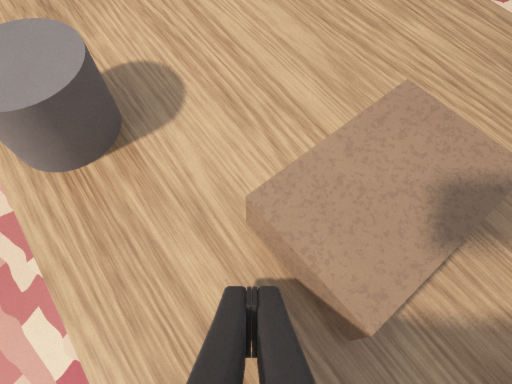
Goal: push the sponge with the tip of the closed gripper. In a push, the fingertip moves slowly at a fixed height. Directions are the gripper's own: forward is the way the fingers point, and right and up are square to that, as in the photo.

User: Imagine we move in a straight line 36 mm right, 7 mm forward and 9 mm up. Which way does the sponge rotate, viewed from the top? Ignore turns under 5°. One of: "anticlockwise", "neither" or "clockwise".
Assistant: anticlockwise
